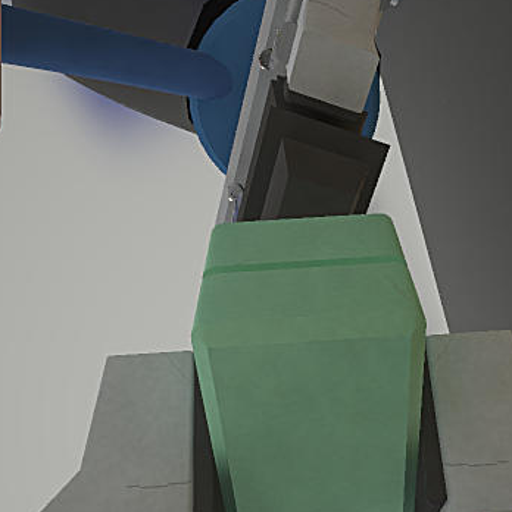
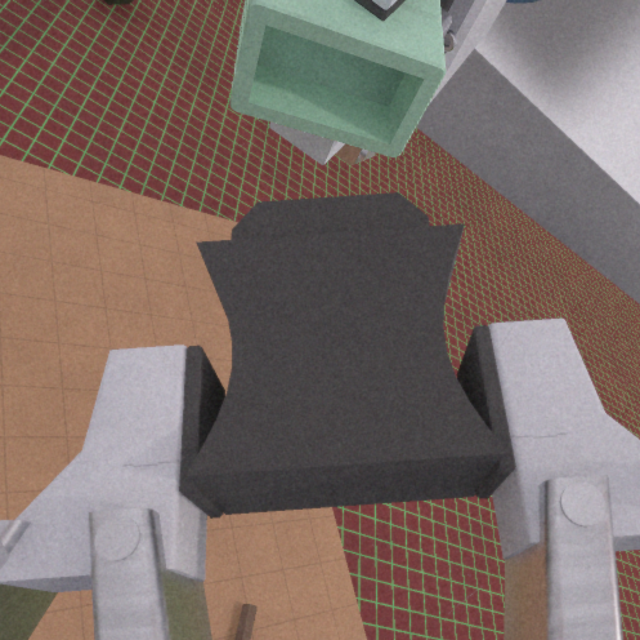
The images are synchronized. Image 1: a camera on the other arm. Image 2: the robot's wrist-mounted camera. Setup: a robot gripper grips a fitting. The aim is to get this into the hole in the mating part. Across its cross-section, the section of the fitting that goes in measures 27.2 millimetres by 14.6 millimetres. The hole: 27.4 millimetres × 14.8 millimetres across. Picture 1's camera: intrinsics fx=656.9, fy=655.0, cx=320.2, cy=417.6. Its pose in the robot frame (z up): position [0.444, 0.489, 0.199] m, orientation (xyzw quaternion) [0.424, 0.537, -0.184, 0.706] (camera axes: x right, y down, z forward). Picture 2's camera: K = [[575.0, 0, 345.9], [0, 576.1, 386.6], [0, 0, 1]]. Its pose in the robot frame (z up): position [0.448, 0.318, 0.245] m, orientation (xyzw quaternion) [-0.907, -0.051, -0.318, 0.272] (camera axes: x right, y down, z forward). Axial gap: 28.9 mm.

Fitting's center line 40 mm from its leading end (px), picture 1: (296, 182)
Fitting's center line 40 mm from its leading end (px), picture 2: (347, 476)
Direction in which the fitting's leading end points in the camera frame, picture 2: [-0.07, -0.91, 0.40]
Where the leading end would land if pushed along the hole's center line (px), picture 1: (309, 341)
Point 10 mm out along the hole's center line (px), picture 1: (307, 303)
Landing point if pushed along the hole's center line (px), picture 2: (334, 91)
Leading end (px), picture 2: (329, 222)
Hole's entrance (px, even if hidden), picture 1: (309, 341)
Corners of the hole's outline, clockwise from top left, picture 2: (265, 25), (424, 79), (389, 144), (248, 102)

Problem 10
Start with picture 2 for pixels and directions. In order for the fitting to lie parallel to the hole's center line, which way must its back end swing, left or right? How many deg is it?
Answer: Left, 5 deg
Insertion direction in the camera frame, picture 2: [0.01, -0.91, 0.42]
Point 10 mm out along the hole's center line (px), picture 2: (332, 132)
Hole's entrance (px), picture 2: (334, 91)

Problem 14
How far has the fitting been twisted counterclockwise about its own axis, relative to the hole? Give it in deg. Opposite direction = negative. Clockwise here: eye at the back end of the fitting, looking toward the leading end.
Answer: 21

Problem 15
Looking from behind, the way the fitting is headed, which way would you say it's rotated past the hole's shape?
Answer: Counterclockwise.

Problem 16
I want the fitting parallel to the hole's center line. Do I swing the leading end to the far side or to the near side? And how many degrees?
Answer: Far side, 1 deg
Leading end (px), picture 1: (303, 247)

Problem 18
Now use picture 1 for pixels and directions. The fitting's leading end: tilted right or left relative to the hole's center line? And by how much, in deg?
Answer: Right, 1 deg
